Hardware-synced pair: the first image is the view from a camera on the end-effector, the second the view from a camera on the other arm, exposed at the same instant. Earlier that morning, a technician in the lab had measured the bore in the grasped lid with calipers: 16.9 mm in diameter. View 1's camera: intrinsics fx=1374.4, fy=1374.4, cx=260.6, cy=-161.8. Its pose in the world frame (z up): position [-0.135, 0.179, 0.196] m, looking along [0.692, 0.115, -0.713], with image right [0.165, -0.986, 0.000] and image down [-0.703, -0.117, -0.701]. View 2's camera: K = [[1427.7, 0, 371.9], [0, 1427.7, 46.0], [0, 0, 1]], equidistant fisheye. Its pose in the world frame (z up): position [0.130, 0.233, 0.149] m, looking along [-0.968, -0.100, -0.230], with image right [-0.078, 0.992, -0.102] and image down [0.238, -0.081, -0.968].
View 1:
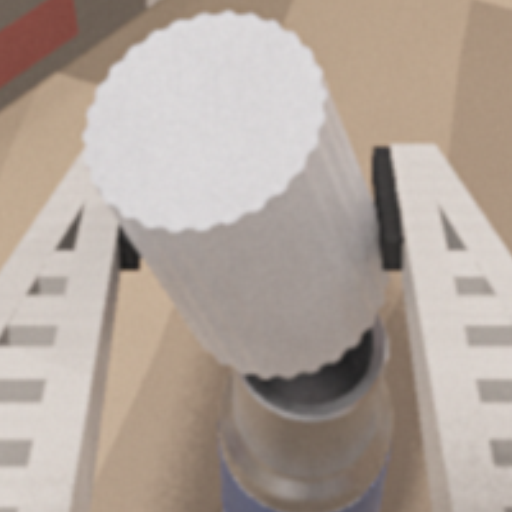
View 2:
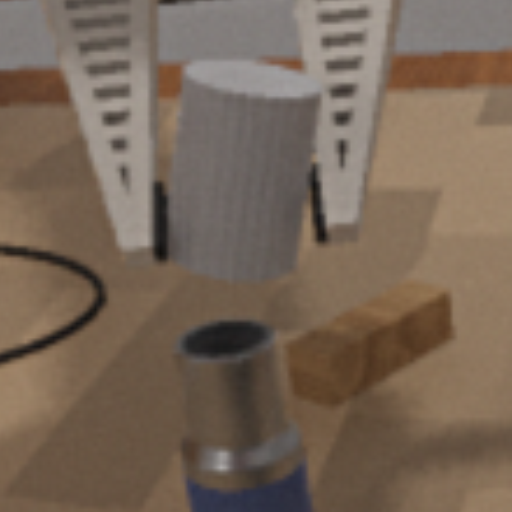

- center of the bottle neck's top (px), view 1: (309, 340)
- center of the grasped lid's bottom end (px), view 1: (284, 271)
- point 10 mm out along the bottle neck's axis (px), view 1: (312, 296)
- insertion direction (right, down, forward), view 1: [0.00, 0.70, 0.71]
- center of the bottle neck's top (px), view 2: (224, 338)
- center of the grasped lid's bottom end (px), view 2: (229, 255)
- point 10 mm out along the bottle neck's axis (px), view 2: (215, 280)
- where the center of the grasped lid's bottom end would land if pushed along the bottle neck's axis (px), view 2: (241, 337)
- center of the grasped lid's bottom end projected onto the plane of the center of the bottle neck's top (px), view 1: (283, 336)

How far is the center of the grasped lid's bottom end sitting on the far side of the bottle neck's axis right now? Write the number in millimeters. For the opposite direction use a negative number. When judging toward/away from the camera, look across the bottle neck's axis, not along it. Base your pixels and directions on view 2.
-1

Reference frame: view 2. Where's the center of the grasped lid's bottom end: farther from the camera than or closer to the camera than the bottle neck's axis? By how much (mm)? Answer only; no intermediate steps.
1 mm closer

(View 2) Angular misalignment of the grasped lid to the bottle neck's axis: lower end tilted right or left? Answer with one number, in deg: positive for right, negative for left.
-15
